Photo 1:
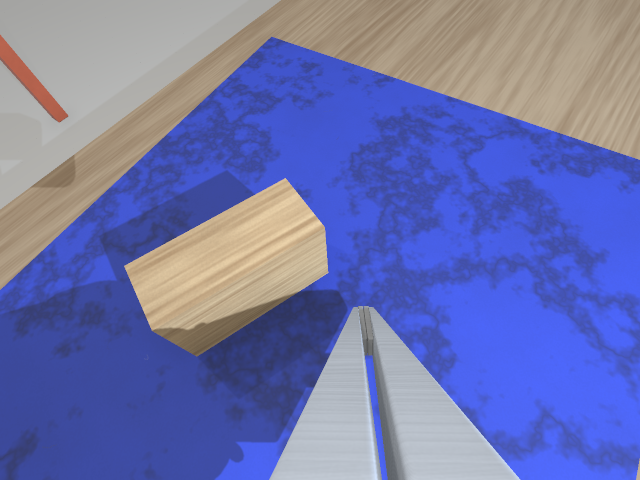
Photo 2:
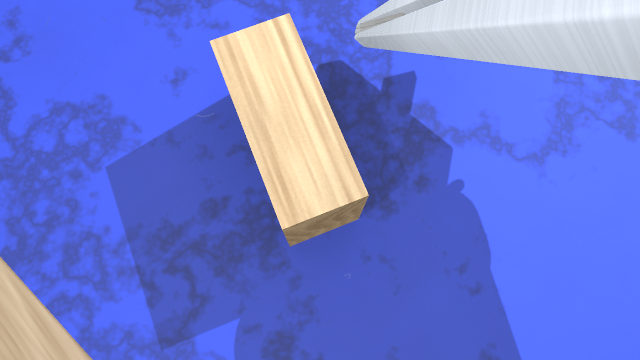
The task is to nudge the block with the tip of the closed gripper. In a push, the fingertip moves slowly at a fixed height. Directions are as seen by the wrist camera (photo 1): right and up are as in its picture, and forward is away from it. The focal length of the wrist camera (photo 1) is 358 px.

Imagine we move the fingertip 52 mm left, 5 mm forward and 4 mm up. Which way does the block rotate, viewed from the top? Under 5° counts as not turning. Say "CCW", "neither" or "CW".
CW
